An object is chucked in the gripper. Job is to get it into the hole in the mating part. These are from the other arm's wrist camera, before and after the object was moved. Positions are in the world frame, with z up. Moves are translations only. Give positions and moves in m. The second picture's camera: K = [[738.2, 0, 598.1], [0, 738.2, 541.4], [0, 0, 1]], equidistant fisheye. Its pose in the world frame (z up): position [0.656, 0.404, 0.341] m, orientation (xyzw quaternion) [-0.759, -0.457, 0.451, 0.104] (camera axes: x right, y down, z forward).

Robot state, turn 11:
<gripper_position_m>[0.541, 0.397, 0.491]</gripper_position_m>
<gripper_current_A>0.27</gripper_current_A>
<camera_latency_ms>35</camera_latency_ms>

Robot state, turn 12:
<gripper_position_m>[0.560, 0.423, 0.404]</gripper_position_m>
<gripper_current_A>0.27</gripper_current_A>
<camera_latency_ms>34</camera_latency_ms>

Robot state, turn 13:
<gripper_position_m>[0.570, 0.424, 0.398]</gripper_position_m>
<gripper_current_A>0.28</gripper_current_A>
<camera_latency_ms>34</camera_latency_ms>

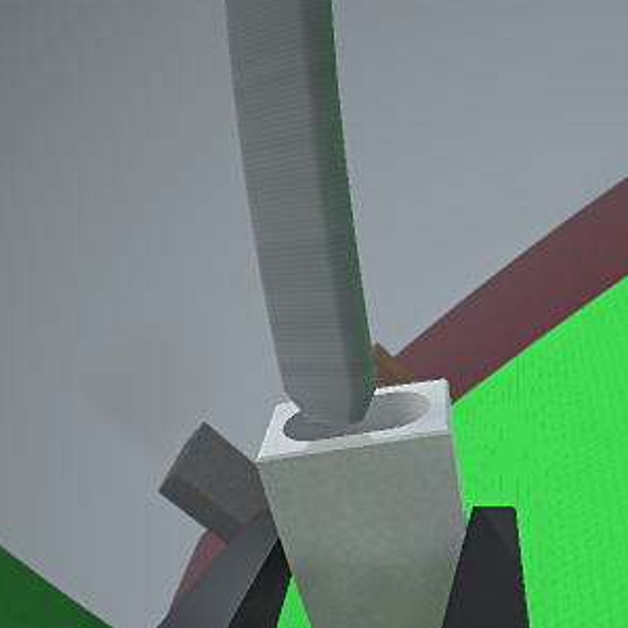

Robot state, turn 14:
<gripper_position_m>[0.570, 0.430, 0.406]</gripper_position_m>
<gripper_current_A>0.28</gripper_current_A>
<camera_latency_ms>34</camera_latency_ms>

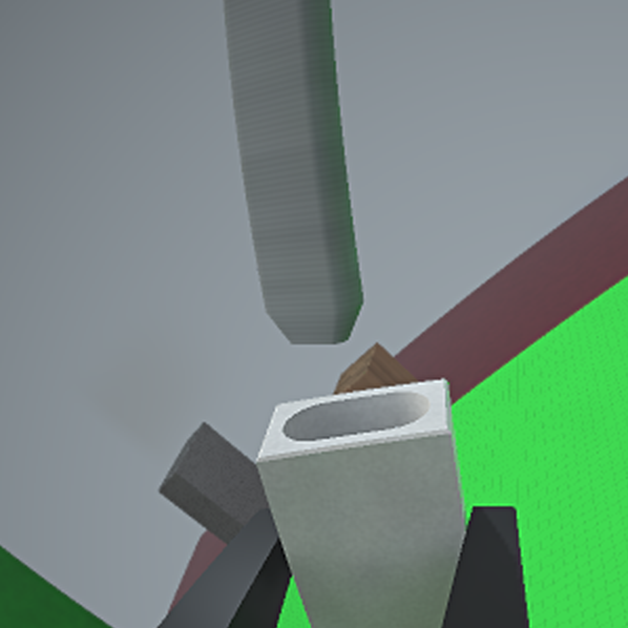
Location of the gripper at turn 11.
[0.541, 0.397, 0.491]

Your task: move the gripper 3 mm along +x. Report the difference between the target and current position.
[0.003, 0.000, 0.000]

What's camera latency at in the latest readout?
34 ms
